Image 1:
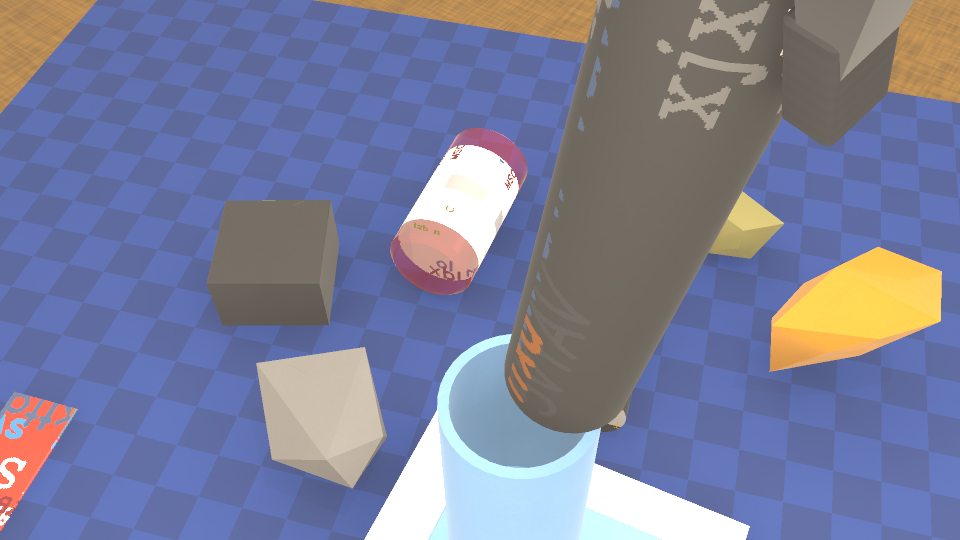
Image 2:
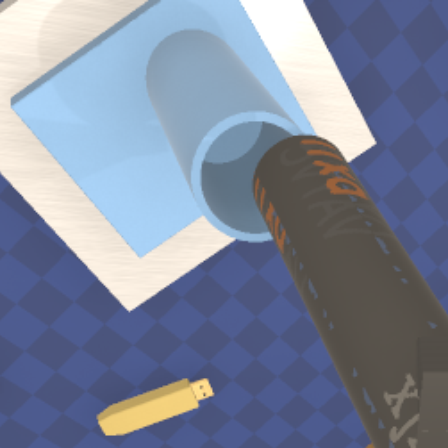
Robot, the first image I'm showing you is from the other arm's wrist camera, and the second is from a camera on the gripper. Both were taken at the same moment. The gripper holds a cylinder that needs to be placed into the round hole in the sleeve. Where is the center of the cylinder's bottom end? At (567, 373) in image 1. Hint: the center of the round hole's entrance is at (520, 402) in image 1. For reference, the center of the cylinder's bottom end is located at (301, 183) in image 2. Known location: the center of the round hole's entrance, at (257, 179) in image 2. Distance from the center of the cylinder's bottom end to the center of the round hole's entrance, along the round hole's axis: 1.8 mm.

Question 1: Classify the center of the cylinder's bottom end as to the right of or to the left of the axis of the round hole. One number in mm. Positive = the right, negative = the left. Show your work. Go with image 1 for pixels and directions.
Tip at (567, 373), round hole at (520, 402)
Gap along the axis ≈ 1.8 mm
Pushed straight in, it lands at (567, 378)
Its miss has a component of 44.8 px to the right
Scale that way ≈ 5.77 px/mm
Offset = 44.8 / 5.77 = 7.8 mm
Answer: 7.8
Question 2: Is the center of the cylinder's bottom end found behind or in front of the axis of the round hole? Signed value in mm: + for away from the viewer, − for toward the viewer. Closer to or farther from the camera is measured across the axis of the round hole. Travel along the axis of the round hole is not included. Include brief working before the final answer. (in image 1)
Image 1: tip at (567, 373), round hole at (520, 402)
Image 2: tip at (301, 183), round hole at (257, 179)
Let g be the gap along the axis, d the offset away from image 1's camera, and s the offset to the right in image 1
s ≈ 7.8 mm
In image 1 it looks 5.5 mm out along the axis: 0.51 g + 0.86 d - 0.04 s = 5.5
In image 2 it looks 5.7 mm out along the axis: 0.38 g - 0.31 d + 0.87 s = 5.7
Solving: g = 1.8 mm, d = 5.7 mm
Answer: 5.7
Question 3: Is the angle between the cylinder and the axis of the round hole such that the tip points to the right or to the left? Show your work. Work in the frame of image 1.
Tip at (567, 373)
50 mm back along its center line: (634, 203)
If it were straight, that would be at (592, 170)
The difference has a component of 43.9 px to the right
At about 7.74 px/mm, that's 43.9 / 7.74 = 5.7 mm
Its rear end leans asin(5.7 / 50) = 7° that way, so its tip points to the left
Answer: left
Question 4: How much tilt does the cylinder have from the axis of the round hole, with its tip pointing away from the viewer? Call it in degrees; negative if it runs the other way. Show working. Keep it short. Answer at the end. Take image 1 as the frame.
Tip at (567, 373)
50 mm back along its center line: (634, 203)
If it were straight, that would be at (592, 170)
The difference has a component of 26.8 px toward the viewer
At about 5.57 px/mm, that's 26.8 / 5.57 = 4.8 mm
Its rear end leans asin(4.8 / 50) = 6° that way, so its tip points away from the viewer
Answer: 6
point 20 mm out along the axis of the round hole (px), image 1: (523, 336)
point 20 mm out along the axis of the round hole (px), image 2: (278, 213)
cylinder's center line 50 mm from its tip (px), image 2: (376, 315)
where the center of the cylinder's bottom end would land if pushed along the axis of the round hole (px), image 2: (299, 180)
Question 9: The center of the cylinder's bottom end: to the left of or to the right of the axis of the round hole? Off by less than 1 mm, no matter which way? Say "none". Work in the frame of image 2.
right
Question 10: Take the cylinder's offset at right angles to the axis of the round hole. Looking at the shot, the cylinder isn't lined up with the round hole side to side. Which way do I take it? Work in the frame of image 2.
Left
